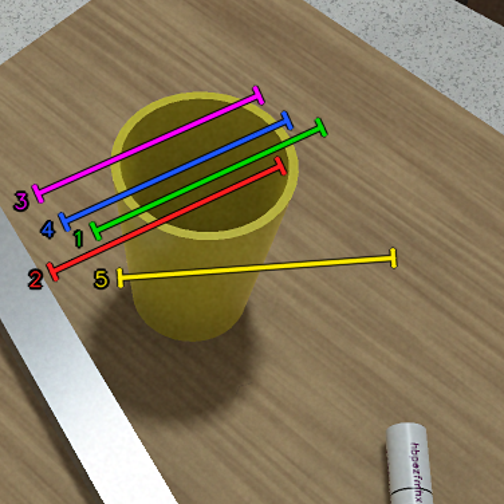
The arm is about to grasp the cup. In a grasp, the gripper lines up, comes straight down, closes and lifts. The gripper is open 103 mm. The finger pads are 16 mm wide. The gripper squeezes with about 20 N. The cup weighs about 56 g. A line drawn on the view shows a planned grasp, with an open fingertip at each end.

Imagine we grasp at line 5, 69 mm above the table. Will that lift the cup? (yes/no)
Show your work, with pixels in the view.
Open fingertips: (120, 277) and (393, 258)
Way in: clear.
The fingers overlap it by 21 mm from their tips.
They meet a corner or a slope.
That's too steep for friction to hold.
Answer: no
